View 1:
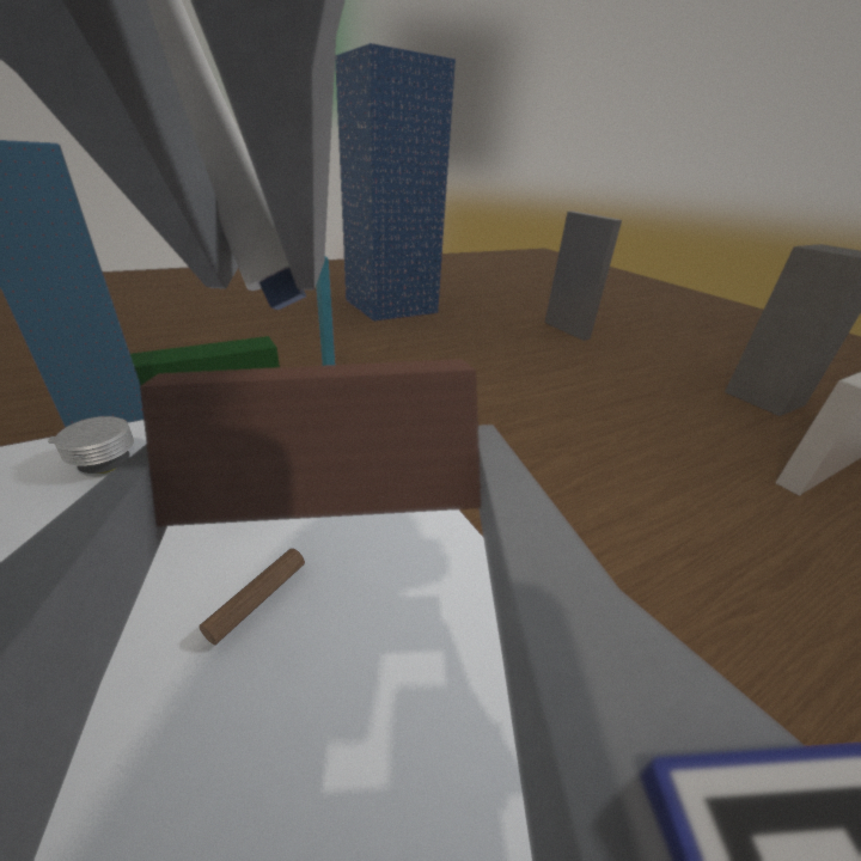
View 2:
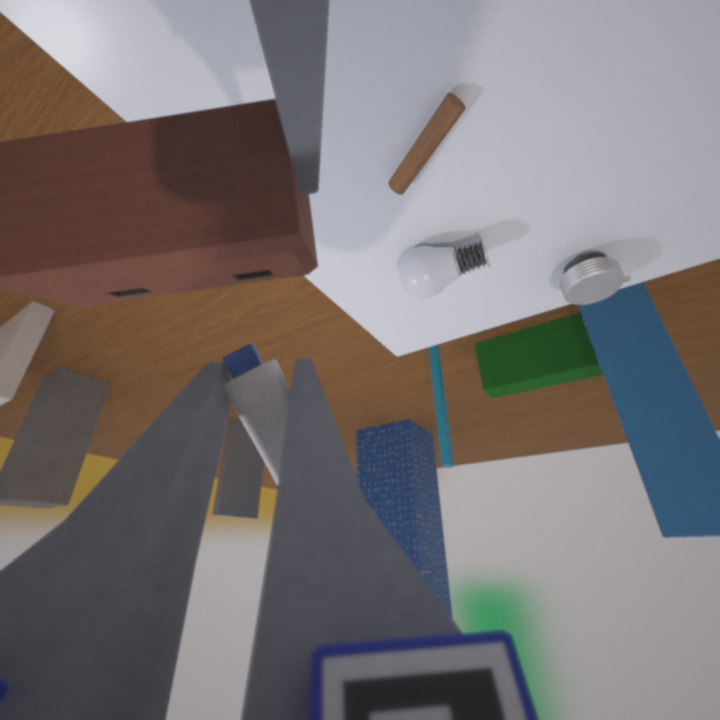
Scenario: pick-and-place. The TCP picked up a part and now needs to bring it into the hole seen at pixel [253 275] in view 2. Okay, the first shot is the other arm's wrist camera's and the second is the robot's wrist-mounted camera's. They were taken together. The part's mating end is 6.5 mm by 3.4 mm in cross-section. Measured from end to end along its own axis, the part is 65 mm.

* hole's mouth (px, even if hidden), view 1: (245, 372)
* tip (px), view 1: (289, 302)
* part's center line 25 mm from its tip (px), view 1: (229, 175)
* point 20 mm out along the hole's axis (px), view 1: (235, 258)
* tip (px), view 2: (238, 351)
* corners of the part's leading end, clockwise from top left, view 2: (221, 357), (250, 342), (254, 345), (227, 359)
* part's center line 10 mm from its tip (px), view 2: (260, 393)
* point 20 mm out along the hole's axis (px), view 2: (266, 379)
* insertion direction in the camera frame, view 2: [-0.13, -0.99, 0.03]
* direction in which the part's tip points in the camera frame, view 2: [-0.47, -0.88, 0.07]
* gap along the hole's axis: 13.4 mm
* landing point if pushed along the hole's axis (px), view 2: (230, 288)
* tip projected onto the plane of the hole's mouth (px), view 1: (294, 371)
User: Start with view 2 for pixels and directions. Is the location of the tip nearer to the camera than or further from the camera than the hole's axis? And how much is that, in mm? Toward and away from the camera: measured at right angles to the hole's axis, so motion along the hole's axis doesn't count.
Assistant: 8.4 mm further
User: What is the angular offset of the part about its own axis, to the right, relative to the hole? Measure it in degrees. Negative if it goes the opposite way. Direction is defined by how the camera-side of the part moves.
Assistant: 5
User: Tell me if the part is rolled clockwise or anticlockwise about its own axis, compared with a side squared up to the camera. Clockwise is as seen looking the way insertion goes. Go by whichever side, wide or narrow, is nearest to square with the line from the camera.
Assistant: anticlockwise
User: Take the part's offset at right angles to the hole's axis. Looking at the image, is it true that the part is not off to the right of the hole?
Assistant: Yes
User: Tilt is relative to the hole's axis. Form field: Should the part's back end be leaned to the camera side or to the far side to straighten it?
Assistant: The back end should be leaned 9° to the far side.
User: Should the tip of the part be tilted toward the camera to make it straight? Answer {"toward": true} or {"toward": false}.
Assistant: {"toward": true}
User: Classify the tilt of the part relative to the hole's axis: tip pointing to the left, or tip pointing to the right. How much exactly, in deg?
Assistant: 19° left
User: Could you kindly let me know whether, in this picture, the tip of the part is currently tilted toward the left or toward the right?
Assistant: The tip is tilted toward the left.
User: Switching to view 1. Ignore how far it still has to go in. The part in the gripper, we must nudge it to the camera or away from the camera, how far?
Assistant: To the camera, 4.0 mm.
